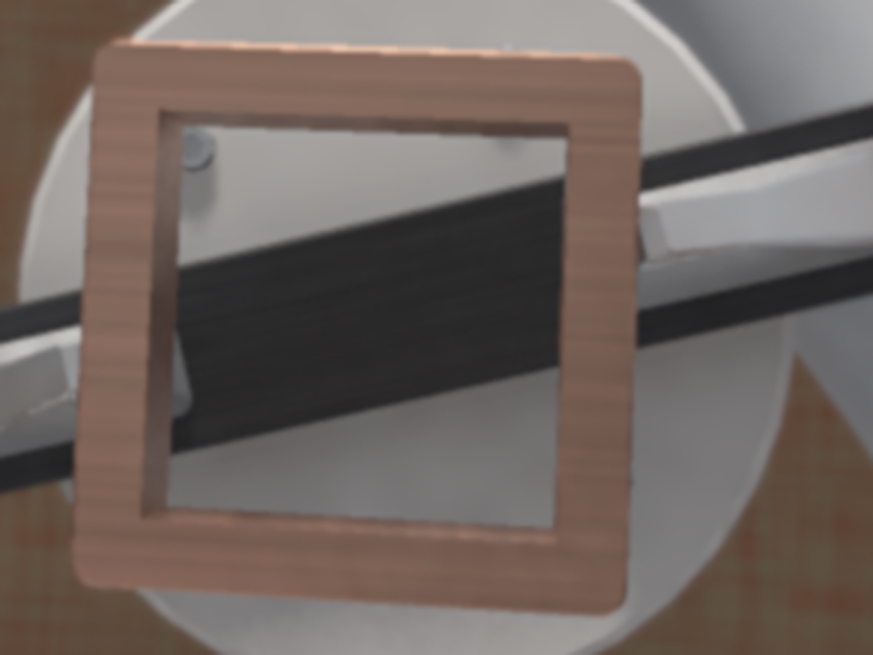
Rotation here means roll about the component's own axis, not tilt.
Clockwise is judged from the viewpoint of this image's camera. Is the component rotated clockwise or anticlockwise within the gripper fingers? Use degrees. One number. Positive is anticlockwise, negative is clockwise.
-15.7
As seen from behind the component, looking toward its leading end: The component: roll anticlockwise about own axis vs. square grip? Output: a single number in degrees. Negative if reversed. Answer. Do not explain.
15.7
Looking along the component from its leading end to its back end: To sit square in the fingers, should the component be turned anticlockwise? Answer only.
Yes
